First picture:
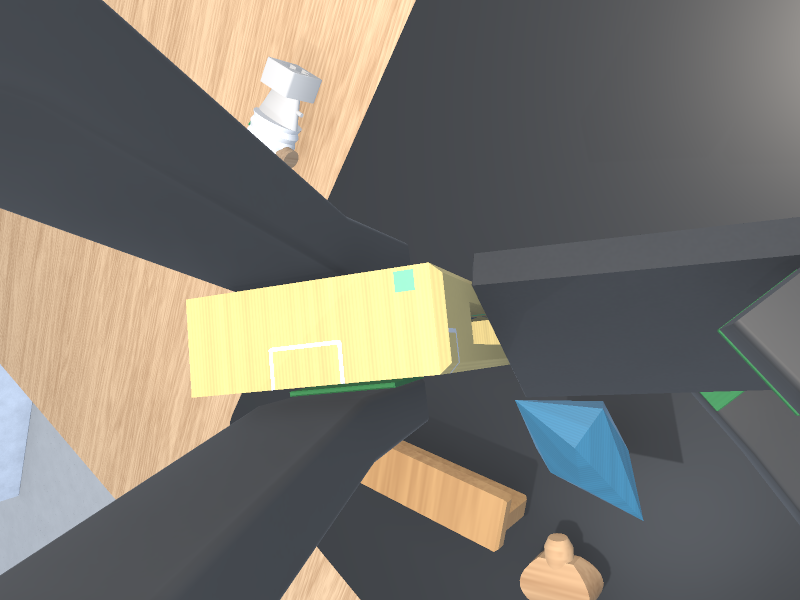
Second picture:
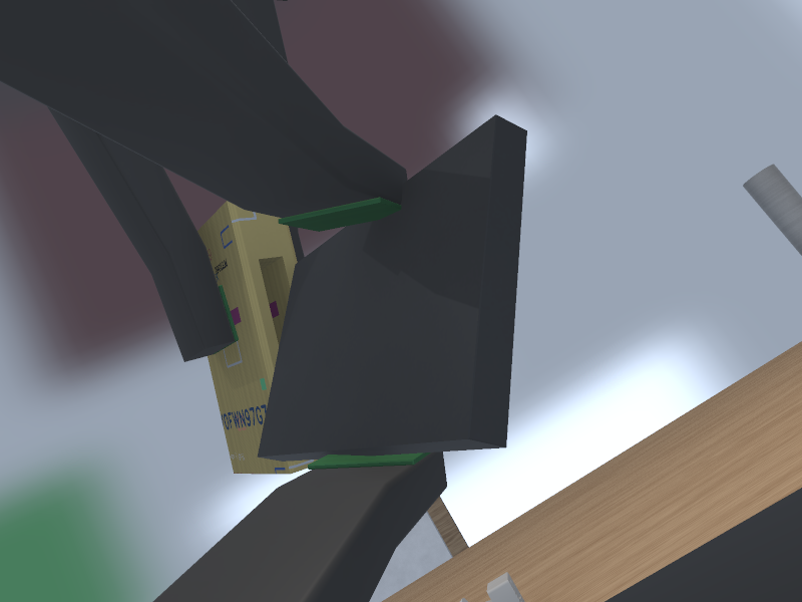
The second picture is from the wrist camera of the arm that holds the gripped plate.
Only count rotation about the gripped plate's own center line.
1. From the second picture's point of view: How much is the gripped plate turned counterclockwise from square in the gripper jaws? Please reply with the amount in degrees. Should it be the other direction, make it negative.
-21.4
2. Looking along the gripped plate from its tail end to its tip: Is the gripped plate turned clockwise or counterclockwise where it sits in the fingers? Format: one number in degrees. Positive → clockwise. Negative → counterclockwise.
21.4
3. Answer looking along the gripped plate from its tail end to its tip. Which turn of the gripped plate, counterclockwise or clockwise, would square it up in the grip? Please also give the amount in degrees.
21.4 deg counterclockwise
